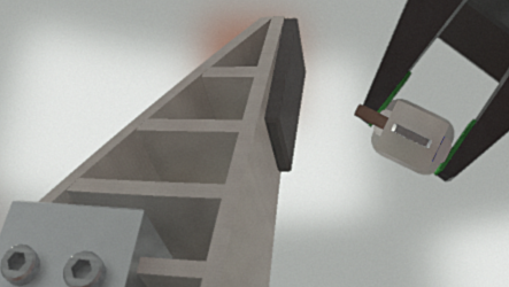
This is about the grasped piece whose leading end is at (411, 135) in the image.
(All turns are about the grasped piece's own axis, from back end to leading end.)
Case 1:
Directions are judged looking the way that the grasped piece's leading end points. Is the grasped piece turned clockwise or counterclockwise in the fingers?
clockwise
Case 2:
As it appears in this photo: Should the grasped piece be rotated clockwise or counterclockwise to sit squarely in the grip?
clockwise
